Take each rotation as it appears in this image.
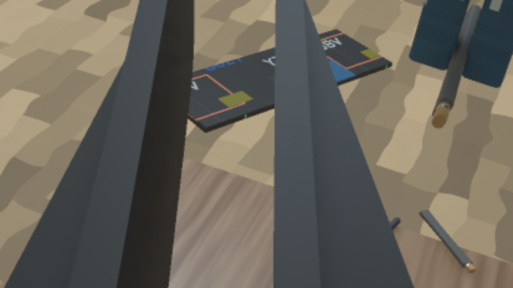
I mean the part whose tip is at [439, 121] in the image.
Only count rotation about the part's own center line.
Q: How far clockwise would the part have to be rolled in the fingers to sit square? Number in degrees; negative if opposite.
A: -12.9
